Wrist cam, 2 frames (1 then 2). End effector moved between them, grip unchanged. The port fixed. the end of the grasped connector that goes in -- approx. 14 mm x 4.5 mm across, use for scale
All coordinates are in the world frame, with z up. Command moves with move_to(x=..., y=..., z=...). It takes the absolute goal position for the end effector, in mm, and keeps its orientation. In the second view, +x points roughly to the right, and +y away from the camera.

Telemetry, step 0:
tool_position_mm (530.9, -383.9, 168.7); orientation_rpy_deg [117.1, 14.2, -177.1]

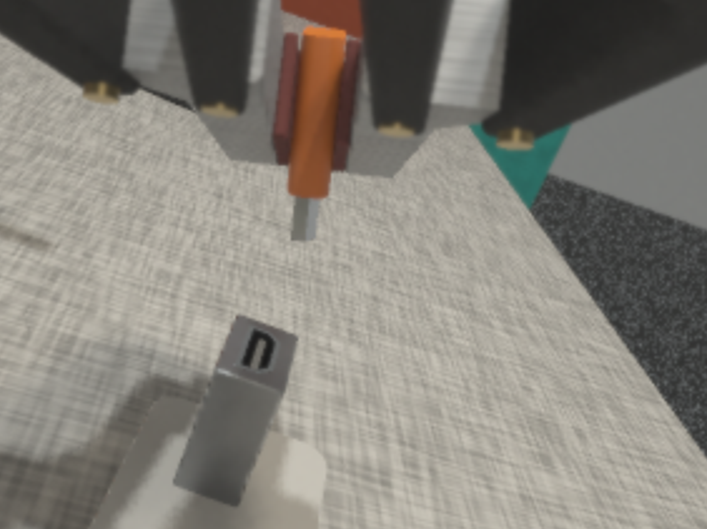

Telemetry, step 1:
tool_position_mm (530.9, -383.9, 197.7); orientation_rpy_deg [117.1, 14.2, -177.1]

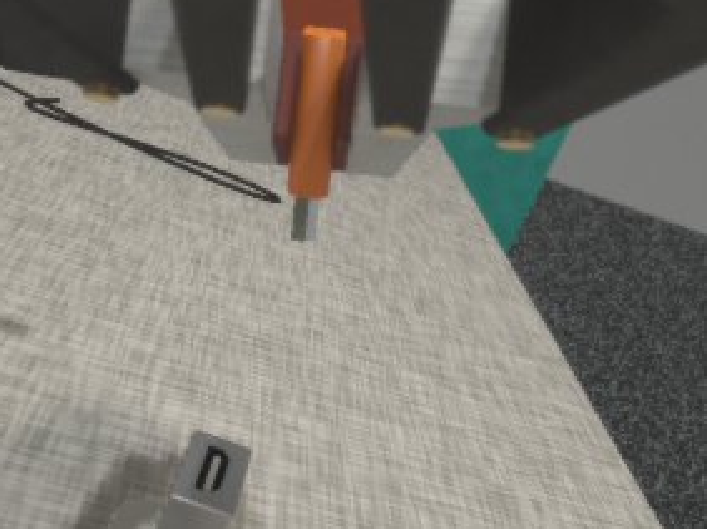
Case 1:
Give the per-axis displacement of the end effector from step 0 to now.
(0.0, 0.0, 29.0)
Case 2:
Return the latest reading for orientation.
[117.1, 14.2, -177.1]
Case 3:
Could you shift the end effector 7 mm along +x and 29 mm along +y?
move_to(x=537.9, y=-354.9, z=197.7)
